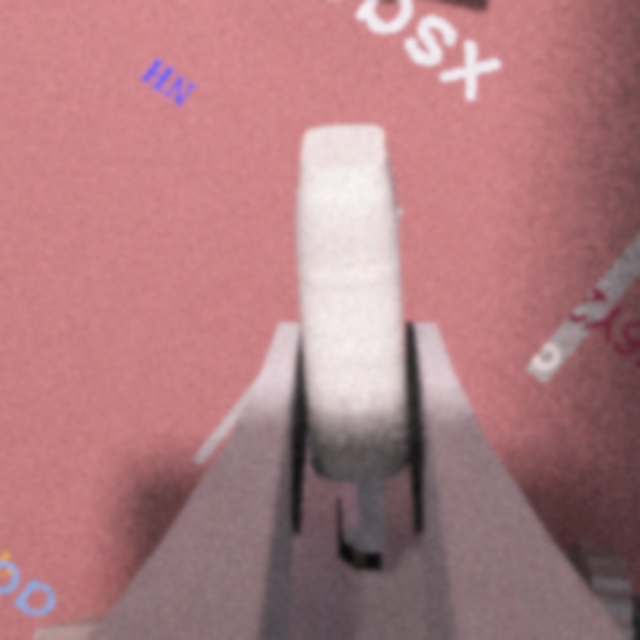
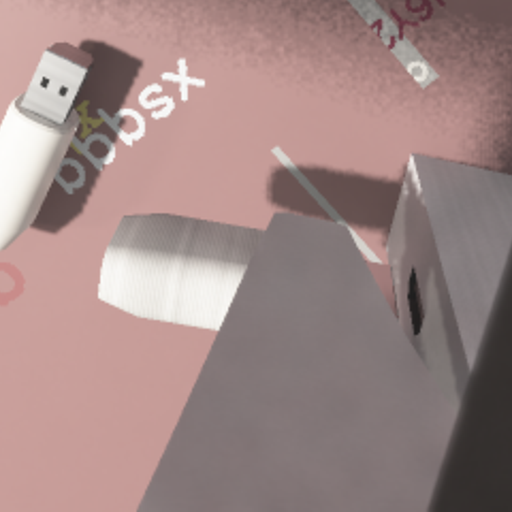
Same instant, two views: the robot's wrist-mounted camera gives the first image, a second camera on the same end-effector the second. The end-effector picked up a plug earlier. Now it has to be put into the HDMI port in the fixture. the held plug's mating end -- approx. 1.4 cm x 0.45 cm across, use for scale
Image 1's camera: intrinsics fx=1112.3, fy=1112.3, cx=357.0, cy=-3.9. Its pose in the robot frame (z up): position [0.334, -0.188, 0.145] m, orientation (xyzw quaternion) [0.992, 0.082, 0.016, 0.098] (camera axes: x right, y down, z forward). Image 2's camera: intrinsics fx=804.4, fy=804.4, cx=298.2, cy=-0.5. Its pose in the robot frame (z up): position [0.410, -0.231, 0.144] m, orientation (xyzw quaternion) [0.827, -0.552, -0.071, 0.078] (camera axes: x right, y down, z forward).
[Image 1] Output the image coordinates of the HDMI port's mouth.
[358, 526]
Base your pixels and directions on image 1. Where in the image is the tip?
[364, 511]
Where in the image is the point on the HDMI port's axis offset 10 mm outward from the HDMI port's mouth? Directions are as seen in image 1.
[358, 447]
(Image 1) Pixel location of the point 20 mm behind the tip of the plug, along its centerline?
[355, 346]
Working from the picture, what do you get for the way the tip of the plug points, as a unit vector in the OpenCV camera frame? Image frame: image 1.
[0.05, 0.98, 0.20]
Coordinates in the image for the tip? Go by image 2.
[392, 303]
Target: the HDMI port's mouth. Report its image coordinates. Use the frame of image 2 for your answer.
[414, 302]
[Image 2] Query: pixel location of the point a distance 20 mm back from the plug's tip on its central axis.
[261, 281]
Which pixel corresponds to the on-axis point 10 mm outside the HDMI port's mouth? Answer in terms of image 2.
[351, 288]
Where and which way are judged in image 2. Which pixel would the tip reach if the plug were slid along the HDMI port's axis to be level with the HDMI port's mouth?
[417, 309]
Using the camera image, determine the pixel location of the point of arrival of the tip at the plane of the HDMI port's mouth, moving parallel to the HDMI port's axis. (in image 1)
[364, 542]
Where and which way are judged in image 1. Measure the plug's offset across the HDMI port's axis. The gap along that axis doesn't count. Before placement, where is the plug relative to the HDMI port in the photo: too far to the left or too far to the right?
It's too far to the right.
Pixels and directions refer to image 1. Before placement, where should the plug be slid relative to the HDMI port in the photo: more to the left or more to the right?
It should be slid more to the left.
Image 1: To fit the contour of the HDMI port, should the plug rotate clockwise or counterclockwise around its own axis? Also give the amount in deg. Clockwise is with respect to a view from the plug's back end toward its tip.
1° counterclockwise
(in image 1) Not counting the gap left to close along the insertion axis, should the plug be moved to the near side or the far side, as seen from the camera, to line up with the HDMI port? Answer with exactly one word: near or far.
far
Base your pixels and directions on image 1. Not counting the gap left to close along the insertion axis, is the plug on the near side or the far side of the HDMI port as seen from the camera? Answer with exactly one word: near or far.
near
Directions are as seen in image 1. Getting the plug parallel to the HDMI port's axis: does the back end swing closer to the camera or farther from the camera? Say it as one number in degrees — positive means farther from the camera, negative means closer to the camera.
0
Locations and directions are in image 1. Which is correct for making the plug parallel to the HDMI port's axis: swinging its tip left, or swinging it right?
Left
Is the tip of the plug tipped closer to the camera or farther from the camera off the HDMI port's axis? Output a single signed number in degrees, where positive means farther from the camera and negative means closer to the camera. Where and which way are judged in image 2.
-1
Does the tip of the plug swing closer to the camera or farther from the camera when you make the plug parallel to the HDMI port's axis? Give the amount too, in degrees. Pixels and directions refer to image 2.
1° farther
